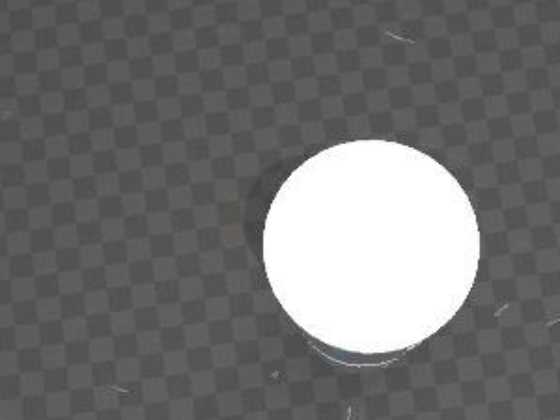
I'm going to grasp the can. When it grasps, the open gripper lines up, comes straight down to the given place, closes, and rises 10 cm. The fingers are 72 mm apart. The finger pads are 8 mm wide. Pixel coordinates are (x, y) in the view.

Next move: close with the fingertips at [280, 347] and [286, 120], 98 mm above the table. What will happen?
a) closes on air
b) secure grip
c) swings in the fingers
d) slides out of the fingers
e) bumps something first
d
